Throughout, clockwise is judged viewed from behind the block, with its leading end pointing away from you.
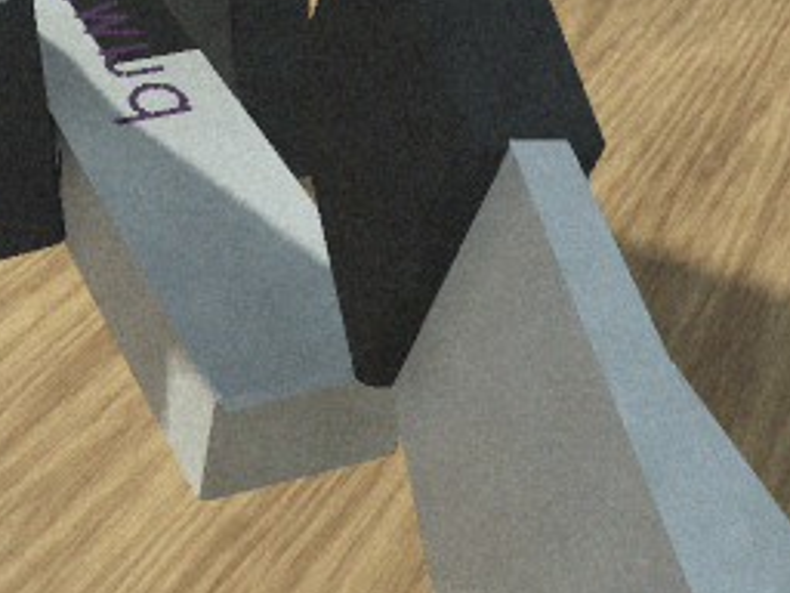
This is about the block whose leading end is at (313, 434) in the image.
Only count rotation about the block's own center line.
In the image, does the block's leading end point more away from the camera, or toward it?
toward
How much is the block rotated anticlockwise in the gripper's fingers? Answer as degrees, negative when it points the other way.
5
